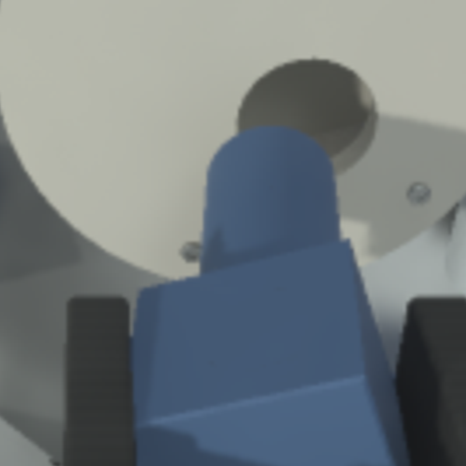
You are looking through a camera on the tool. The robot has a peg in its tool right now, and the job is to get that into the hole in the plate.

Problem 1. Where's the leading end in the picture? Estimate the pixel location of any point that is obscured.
(270, 178)
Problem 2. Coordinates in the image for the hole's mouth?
(306, 123)
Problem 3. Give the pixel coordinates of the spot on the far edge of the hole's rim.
(319, 182)
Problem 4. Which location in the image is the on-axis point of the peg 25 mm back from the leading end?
(271, 250)
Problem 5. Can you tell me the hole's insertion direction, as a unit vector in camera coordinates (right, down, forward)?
[0.04, -0.51, 0.86]
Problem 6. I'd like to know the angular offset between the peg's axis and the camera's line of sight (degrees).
29.1
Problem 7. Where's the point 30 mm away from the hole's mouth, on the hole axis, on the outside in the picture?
(327, 202)
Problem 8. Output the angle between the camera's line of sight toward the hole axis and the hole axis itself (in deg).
27.3
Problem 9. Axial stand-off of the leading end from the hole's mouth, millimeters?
11.5 mm
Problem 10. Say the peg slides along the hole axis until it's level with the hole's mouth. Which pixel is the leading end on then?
(264, 149)
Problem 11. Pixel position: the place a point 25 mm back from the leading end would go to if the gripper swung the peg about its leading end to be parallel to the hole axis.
(283, 250)
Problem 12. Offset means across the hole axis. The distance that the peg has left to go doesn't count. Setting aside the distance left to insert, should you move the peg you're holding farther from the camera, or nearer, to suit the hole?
Nearer
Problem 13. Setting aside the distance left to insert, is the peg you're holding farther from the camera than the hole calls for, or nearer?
Farther
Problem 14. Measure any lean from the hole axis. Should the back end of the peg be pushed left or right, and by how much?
Right, 4.8°
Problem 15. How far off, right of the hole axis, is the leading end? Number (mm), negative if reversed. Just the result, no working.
-8.8
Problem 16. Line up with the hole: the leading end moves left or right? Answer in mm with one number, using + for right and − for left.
8.8
